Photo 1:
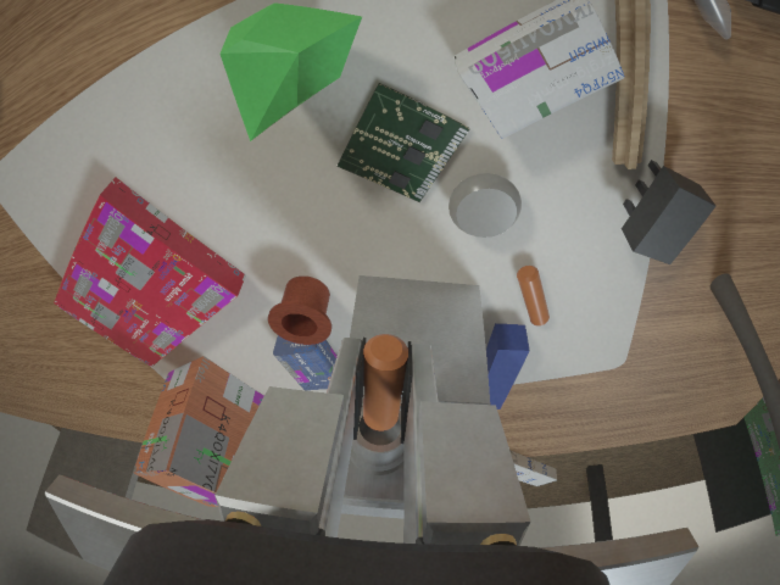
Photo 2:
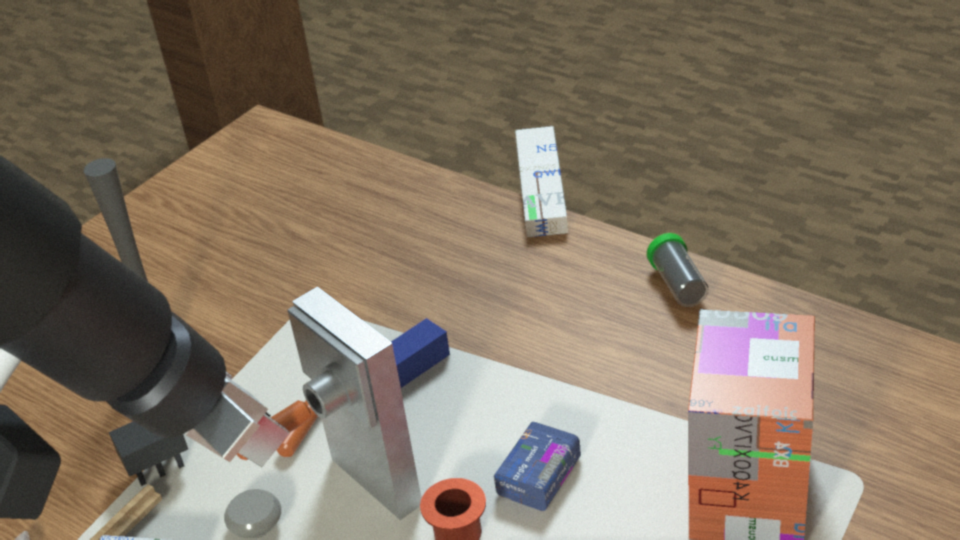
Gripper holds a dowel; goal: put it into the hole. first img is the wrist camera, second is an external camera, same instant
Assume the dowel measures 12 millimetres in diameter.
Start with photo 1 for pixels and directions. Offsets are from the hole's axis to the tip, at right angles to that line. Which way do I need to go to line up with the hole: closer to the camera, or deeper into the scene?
Closer to the camera.
